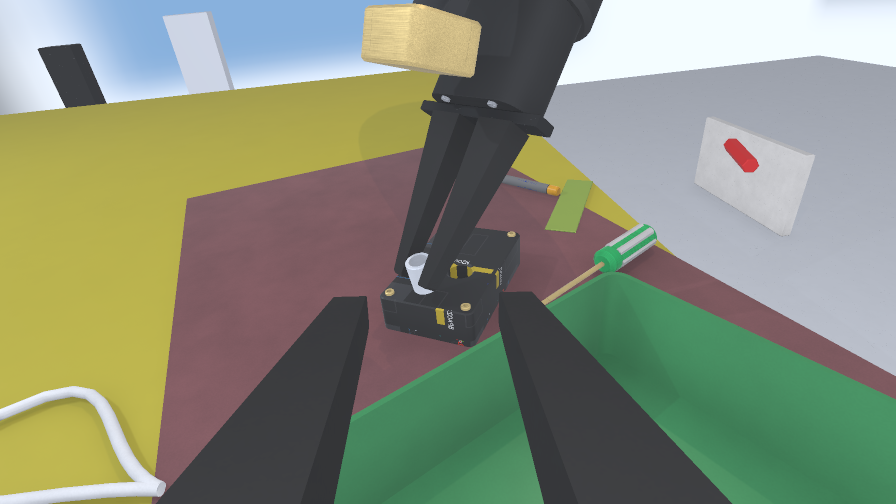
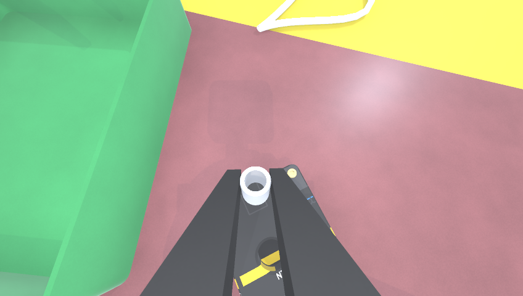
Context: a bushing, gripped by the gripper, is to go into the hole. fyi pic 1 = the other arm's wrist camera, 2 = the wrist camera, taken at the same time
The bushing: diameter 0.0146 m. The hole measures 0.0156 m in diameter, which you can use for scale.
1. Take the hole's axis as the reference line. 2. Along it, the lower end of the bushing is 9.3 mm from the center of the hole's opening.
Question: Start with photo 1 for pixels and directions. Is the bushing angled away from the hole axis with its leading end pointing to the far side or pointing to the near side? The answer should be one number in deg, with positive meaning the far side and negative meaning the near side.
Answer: 5.4
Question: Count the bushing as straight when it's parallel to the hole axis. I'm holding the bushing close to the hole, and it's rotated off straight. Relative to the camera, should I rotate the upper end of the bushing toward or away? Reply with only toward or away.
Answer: away
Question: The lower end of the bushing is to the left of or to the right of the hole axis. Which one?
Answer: left
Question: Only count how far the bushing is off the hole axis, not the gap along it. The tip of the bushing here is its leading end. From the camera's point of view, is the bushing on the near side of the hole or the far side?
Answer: The near side.
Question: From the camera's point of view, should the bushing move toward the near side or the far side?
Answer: Toward the far side.
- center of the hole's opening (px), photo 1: (460, 270)
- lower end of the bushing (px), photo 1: (426, 285)
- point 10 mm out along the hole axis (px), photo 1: (458, 256)
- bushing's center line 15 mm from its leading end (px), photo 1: (419, 265)
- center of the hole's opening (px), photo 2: (272, 255)
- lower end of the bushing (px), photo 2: (255, 191)
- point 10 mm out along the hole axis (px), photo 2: (273, 259)
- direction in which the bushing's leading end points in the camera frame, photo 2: [-0.02, 0.46, 0.89]
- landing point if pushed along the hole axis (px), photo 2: (256, 193)
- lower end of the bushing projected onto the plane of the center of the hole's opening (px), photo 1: (428, 299)
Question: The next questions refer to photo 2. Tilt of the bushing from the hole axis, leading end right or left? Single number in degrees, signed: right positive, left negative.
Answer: -1.0
